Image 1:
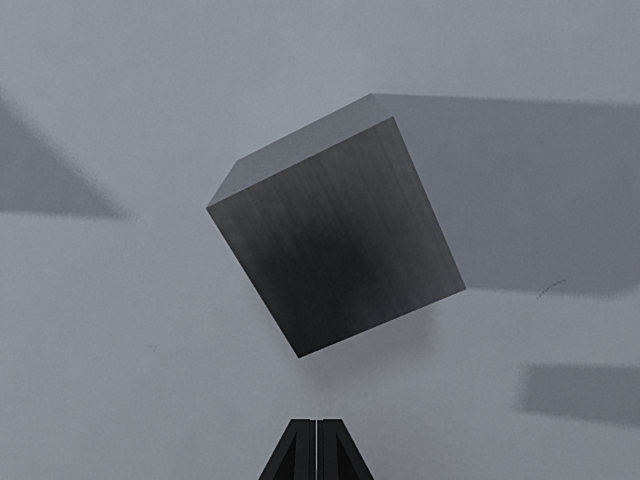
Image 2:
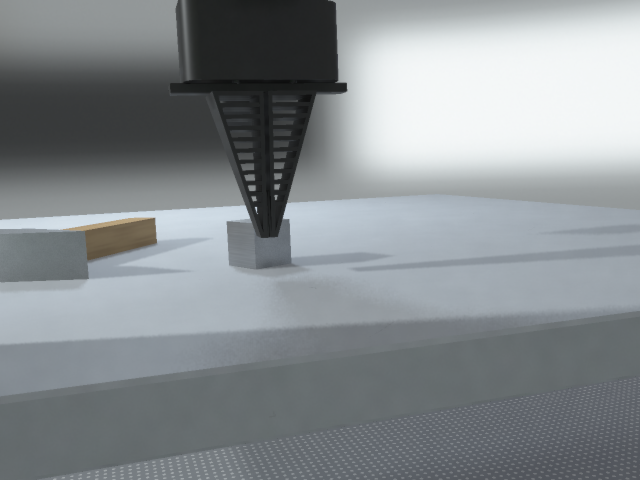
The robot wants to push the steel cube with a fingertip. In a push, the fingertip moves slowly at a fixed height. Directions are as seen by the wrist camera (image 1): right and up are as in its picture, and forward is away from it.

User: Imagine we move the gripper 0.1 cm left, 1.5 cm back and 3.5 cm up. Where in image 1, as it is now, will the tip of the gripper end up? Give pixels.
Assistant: [307, 288]

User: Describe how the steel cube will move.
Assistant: It slides, and turns clockwise by about 20° (seen from above).

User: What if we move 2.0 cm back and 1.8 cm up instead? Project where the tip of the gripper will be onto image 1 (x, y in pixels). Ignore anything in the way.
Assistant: [315, 389]

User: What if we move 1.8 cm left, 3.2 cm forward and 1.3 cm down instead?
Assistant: [253, 441]
